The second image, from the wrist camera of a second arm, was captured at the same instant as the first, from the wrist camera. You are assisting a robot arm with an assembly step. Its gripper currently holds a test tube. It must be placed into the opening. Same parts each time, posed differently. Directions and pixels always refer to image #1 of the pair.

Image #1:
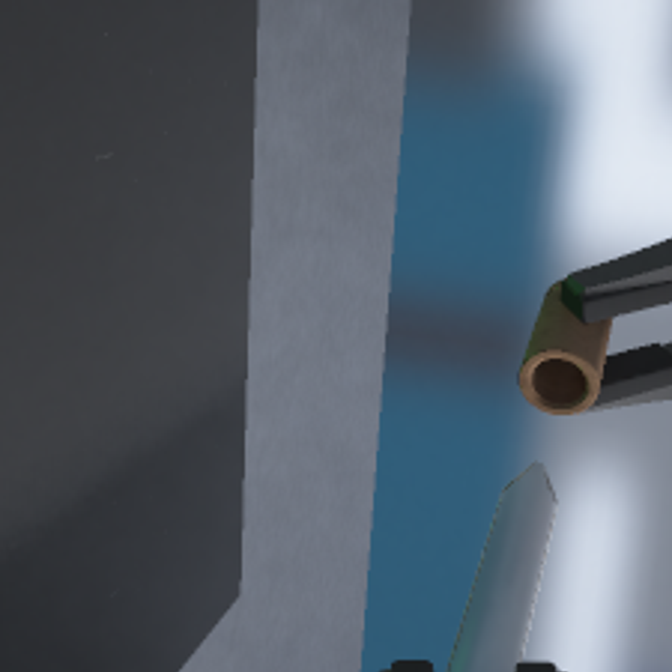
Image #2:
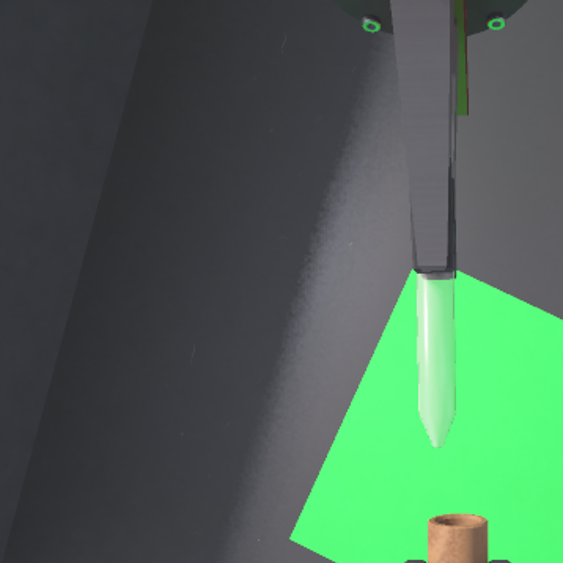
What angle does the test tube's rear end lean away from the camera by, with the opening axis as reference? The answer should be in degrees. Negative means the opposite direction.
1
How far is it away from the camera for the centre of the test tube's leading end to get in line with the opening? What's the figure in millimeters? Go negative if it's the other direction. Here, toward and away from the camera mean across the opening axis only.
-5

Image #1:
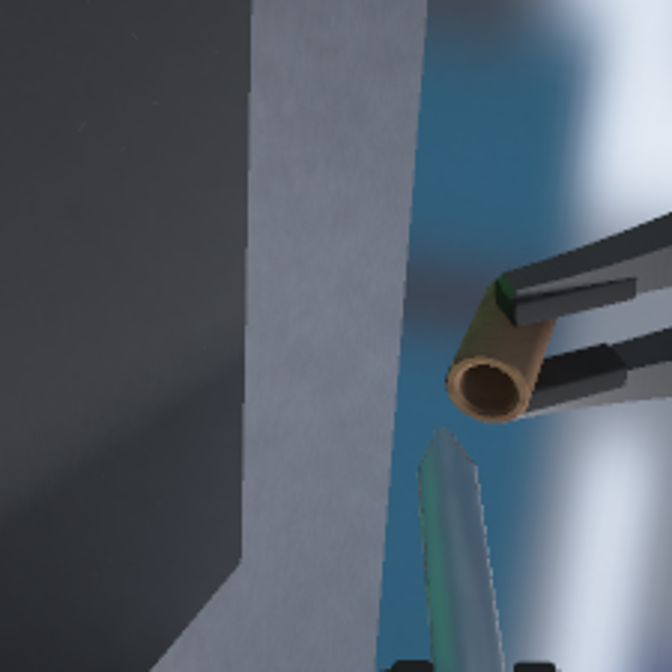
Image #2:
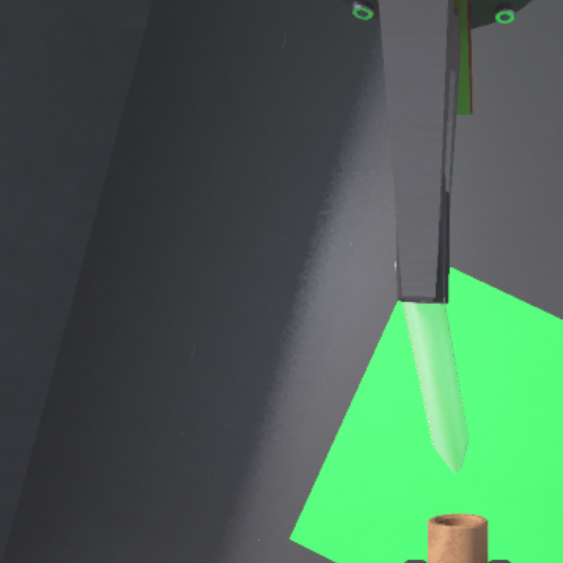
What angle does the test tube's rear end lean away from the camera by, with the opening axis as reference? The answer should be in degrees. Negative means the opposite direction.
2
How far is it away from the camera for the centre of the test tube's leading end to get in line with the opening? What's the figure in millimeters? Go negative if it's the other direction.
-2

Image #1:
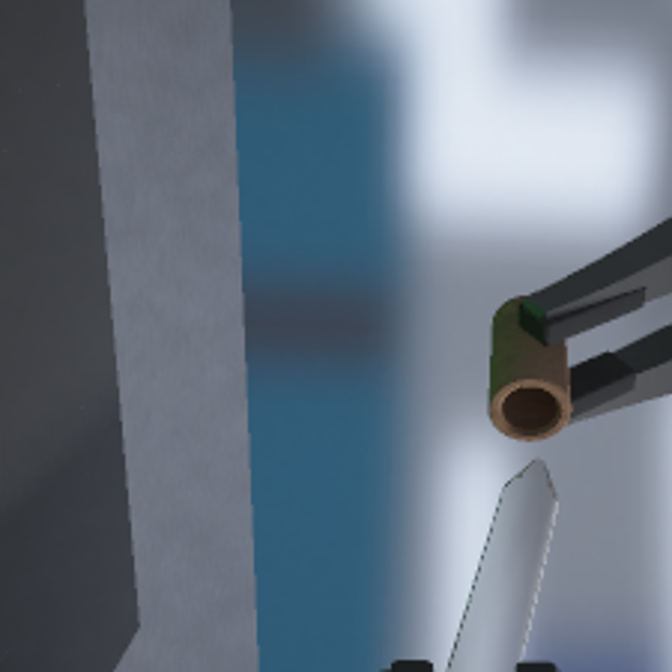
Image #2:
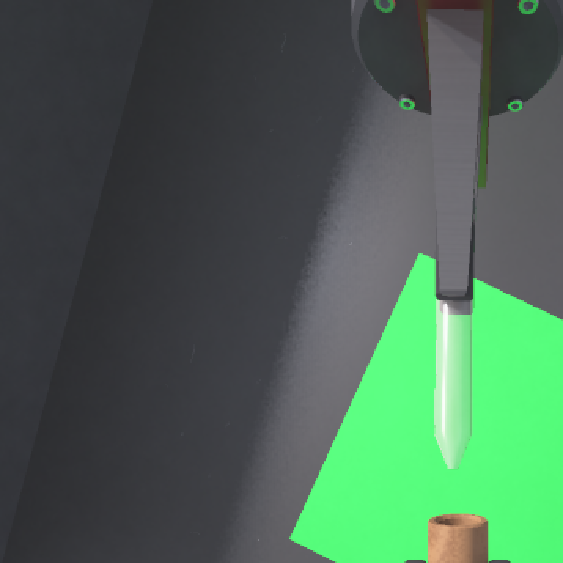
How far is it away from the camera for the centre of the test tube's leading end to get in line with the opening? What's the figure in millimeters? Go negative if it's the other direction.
-1

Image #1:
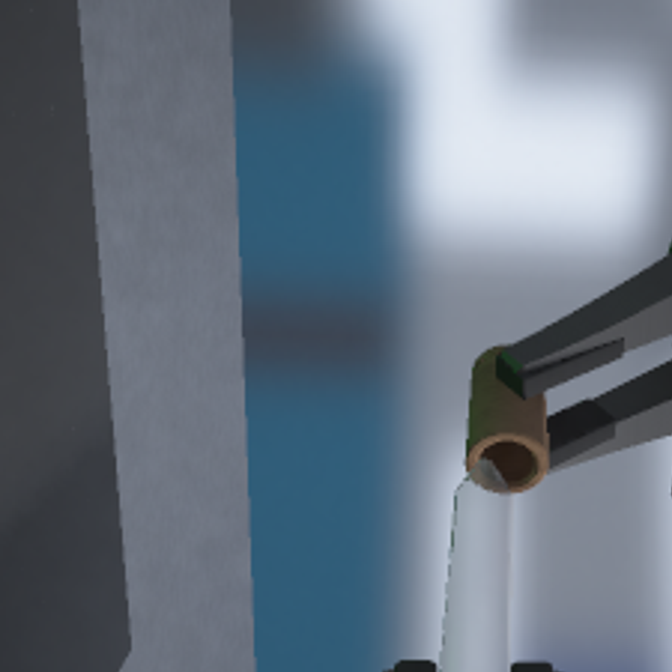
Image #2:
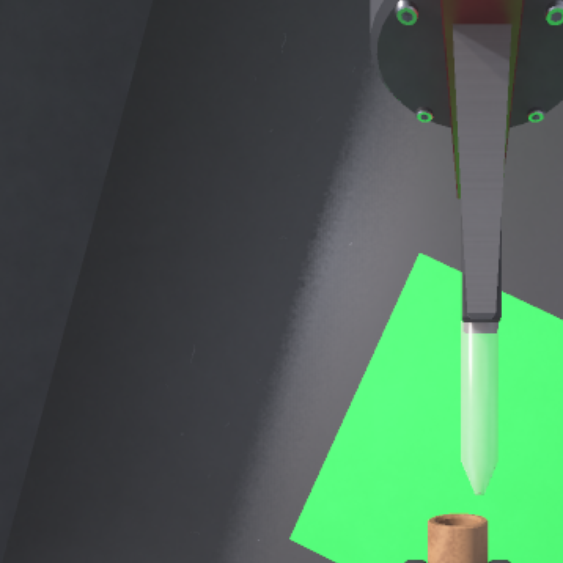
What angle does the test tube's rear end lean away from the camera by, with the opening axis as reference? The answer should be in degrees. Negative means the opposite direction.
0
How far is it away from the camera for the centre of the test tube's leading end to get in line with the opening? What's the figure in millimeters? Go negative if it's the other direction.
5
